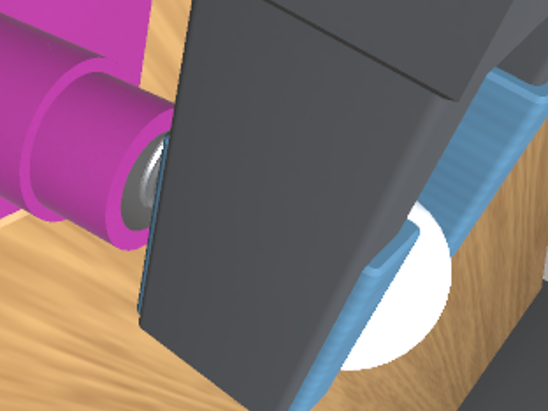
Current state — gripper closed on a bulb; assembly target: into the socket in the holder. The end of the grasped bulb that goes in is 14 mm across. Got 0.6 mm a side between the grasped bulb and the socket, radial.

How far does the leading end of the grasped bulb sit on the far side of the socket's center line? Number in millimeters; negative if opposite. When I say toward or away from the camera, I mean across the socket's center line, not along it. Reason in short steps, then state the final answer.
Leading end at (169, 160), socket at (155, 182)
Gap along the axis ≈ 3.1 mm
Pushed straight in, it lands at (152, 151)
Its miss has a component of 16.4 px closer to the camera
Scale that way ≈ 3.57 px/mm
Offset = 16.4 / 3.57 = 4.6 mm
=> -4.6

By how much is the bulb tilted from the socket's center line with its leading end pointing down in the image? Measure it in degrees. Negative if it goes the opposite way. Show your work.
Leading end at (169, 160)
30 mm back along its center line: (355, 282)
If it were straight, that would be at (366, 254)
The difference has a component of 29.7 px down in the image
At about 8.61 px/mm, that's 29.7 / 8.61 = 3.4 mm
Its tail end leans asin(3.4 / 30) = 7° that way, so its leading end points up in the image
=> -7

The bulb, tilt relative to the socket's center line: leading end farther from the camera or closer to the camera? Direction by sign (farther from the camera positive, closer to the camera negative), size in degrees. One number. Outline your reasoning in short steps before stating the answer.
If it were straight, the bulb would be seen about 60° from end-on
It's seen about 67° from end-on
Its tail end leans 67 - 60 = 7° farther from the camera, so its leading end points closer to the camera
=> -7

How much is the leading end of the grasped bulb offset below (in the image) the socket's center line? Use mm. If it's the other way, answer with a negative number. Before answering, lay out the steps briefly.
Leading end at (169, 160), socket at (155, 182)
Gap along the axis ≈ 3.1 mm
Pushed straight in, it lands at (152, 151)
Its miss has a component of 25.9 px up in the image
Scale that way ≈ 7.4 px/mm
Offset = 25.9 / 7.4 = 3.5 mm
=> -3.5

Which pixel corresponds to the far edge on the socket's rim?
(177, 192)

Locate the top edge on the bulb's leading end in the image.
(197, 115)
